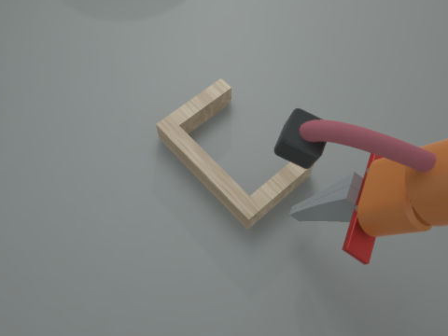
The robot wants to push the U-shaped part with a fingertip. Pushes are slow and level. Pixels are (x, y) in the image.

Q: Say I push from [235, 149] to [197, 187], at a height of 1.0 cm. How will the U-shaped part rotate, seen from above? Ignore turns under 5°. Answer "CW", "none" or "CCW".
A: none
